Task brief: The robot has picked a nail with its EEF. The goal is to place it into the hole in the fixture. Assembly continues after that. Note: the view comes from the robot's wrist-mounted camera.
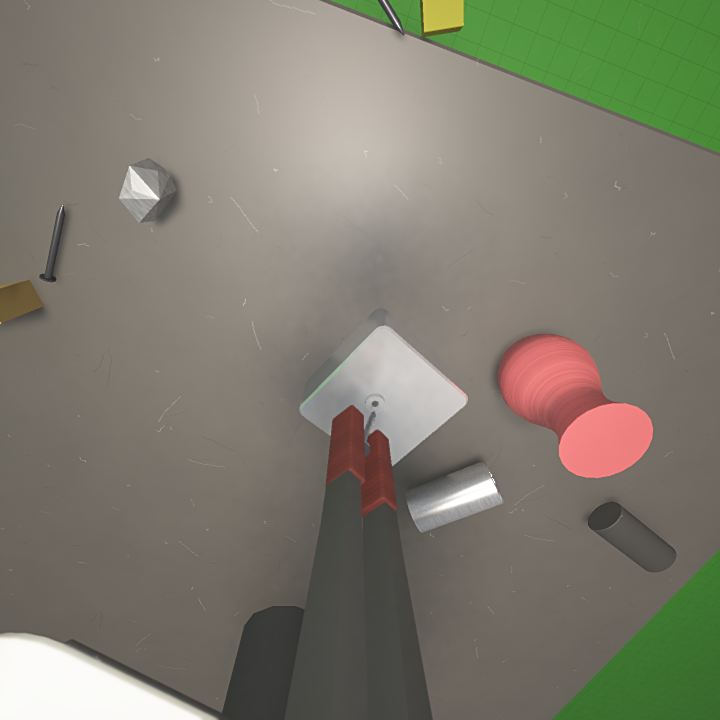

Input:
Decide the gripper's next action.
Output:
Swing the nail's tail end 8.7° right and 11.4° farther from the camera, pivoting on its tip. Shift the nail 0.8 mm right and 0.9 mm farther from the camera. Then slide it straight in.
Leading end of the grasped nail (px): [374, 411]
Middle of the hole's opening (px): [375, 404]
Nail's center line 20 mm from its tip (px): [368, 427]
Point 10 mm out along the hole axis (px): [375, 415]
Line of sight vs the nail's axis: 22.9°
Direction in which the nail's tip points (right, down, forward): [0.16, -0.24, 0.96]
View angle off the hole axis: 31.6°
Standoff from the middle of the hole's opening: 8.1 mm
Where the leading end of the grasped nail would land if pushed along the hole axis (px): [373, 403]
